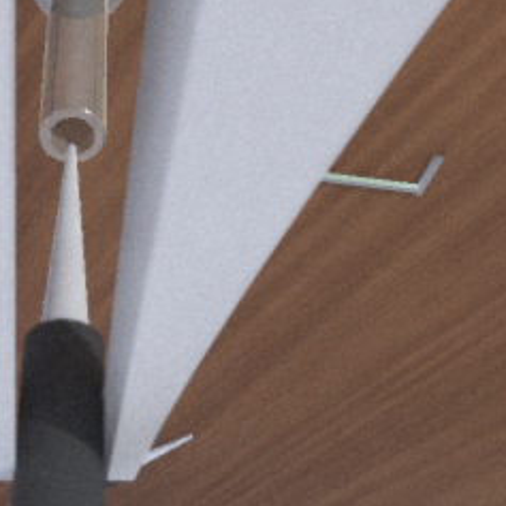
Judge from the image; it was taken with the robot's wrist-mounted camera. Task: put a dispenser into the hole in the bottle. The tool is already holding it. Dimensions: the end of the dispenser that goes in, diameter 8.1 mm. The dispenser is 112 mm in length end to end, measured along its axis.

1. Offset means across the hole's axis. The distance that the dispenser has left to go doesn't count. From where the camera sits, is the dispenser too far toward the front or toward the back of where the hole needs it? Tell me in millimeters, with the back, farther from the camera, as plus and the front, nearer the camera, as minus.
-2.7 mm
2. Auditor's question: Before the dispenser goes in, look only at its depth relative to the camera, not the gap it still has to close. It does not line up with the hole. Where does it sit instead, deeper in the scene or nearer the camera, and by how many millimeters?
Nearer the camera, 2.7 mm
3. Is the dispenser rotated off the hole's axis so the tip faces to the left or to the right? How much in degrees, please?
0°
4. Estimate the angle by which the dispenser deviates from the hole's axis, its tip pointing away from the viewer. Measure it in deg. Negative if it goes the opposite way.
4
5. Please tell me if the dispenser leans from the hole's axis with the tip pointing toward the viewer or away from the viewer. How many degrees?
Away, 4°
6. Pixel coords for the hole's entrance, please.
[72, 136]
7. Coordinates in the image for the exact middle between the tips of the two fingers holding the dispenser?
[59, 445]
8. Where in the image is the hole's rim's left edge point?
[49, 136]
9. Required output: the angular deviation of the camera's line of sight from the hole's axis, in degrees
39°
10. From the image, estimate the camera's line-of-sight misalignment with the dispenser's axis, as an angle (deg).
36°
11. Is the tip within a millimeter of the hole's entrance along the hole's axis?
No
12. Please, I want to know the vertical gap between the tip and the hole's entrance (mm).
6.6 mm
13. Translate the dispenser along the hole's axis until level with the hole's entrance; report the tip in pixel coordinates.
[72, 125]
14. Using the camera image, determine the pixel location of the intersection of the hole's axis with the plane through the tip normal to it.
[71, 158]
